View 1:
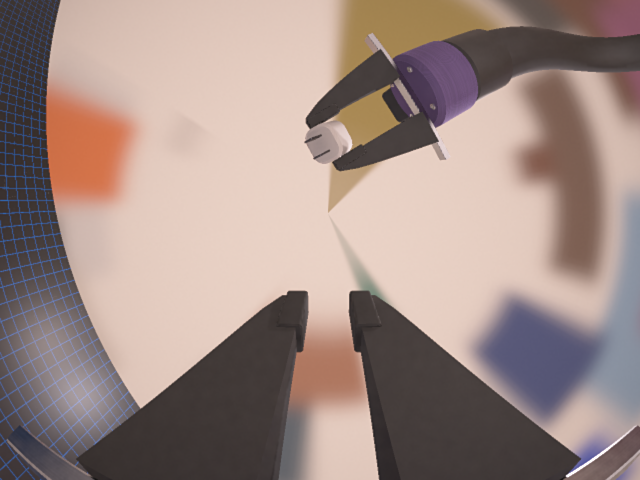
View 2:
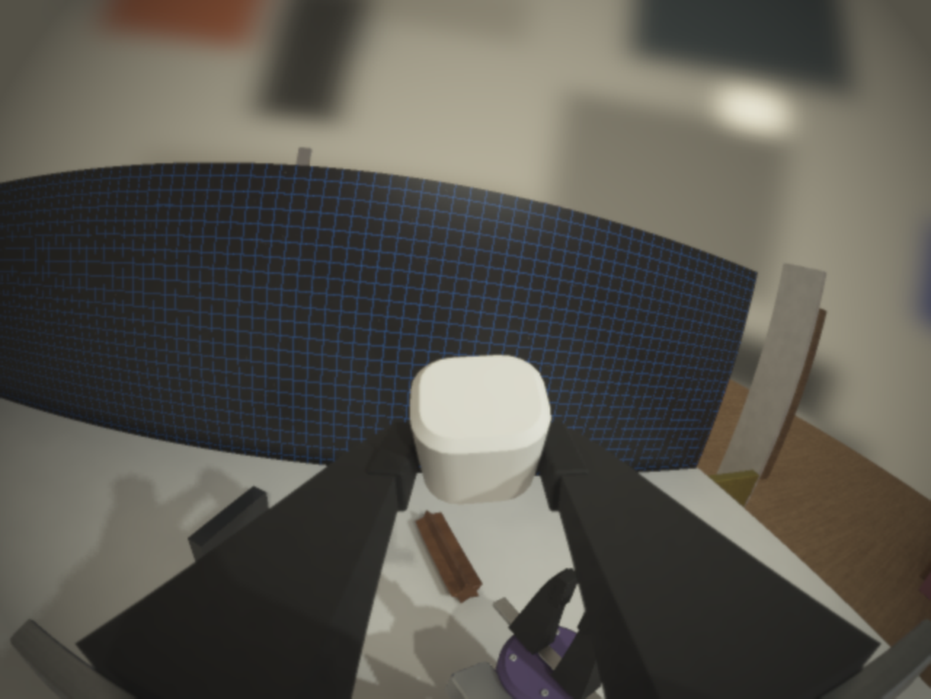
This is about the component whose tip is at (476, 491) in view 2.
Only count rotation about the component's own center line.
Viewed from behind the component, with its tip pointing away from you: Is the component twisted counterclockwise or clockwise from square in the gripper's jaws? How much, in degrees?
Counterclockwise, 5°
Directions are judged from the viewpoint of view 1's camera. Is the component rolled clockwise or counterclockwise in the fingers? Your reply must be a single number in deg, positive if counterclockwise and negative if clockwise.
-5
